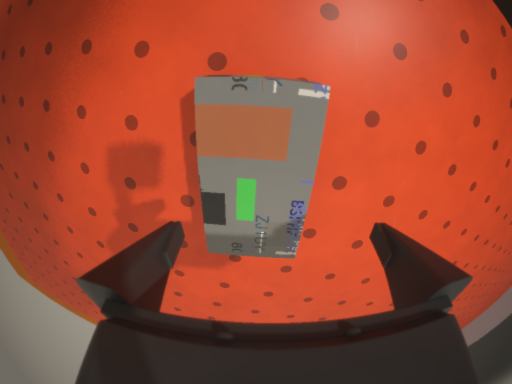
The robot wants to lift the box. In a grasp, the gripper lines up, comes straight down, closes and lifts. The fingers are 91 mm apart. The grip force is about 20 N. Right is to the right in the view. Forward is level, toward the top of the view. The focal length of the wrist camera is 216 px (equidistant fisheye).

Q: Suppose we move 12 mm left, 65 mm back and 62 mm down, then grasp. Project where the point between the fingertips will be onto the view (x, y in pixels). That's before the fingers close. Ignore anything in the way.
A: (257, 236)

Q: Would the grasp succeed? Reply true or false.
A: true
